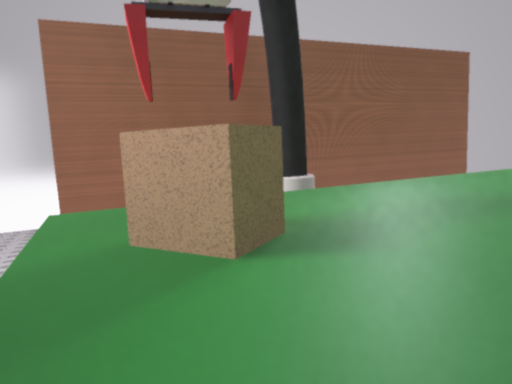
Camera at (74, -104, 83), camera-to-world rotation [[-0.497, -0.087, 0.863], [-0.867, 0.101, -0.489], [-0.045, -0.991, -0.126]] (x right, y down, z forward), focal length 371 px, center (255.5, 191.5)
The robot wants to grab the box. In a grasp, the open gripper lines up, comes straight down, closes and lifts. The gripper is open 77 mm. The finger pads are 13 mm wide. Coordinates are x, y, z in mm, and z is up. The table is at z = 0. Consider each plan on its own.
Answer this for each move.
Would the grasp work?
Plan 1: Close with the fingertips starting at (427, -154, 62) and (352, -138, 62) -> No.
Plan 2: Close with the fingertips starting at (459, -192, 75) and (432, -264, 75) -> No.
